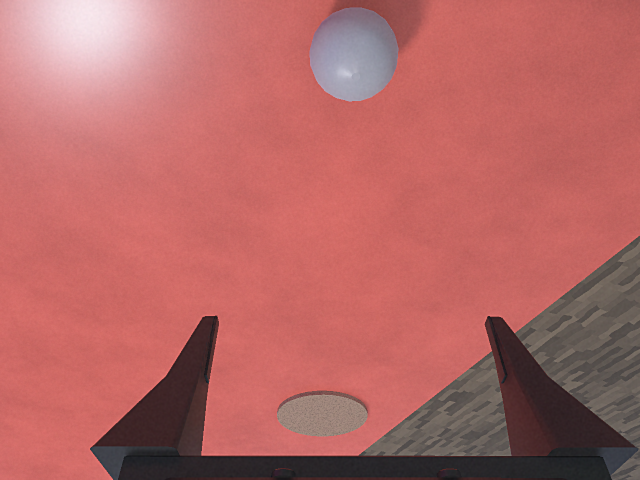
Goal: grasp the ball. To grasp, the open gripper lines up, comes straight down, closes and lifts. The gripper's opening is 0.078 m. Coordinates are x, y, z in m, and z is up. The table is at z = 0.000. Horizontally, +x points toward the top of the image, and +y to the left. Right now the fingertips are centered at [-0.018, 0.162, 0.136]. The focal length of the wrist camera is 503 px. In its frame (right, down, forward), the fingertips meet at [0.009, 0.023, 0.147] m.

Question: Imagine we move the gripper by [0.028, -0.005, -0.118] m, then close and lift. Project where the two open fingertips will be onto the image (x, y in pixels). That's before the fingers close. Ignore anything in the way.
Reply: [261, 49] and [448, 49]

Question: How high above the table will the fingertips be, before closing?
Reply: 0.018 m

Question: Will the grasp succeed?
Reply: Yes.

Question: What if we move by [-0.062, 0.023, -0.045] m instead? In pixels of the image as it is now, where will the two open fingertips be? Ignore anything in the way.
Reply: [201, 320] and [377, 320]

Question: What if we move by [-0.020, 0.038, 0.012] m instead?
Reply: [96, 392] and [355, 392]

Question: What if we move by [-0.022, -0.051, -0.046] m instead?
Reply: [375, 256] and [576, 256]

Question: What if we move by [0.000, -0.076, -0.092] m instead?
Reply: [430, 140] and [615, 140]
